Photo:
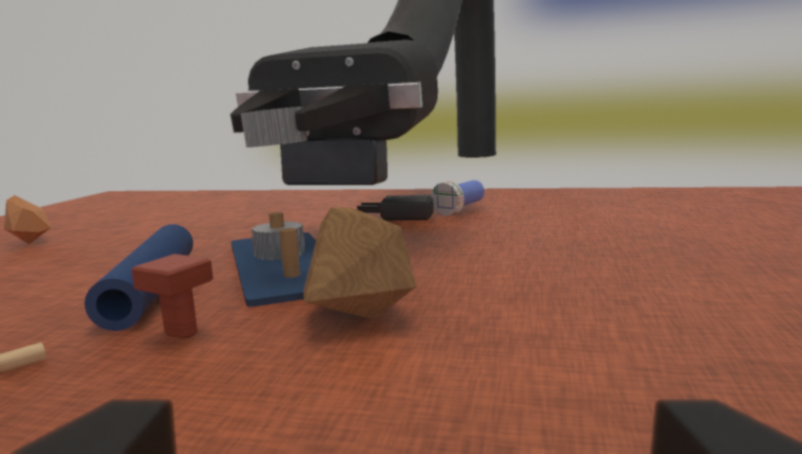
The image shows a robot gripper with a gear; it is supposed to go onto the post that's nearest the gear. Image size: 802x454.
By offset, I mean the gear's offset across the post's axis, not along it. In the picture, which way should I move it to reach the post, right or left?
right
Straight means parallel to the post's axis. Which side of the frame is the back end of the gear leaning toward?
Left
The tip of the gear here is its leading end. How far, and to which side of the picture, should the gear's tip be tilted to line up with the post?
3° to the left
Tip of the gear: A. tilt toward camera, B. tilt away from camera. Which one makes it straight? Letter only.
B
